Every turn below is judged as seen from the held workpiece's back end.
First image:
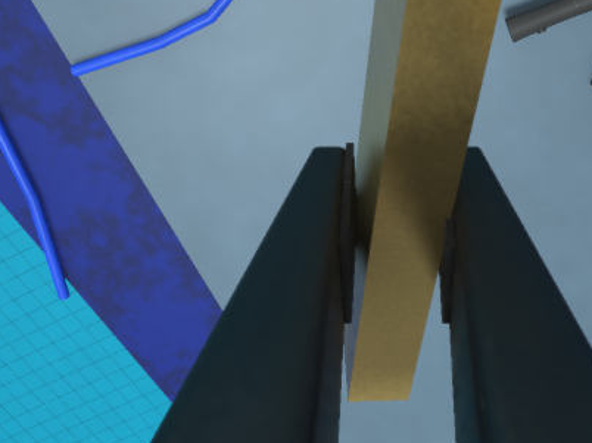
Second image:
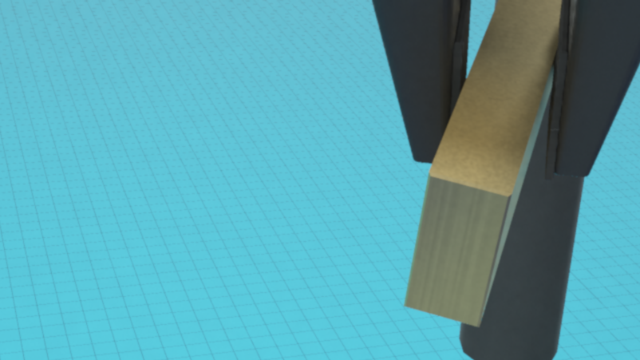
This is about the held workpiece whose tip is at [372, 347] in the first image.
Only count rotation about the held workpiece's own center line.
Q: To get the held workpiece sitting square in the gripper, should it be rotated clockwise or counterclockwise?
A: Clockwise
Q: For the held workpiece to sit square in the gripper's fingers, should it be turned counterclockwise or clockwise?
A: Clockwise
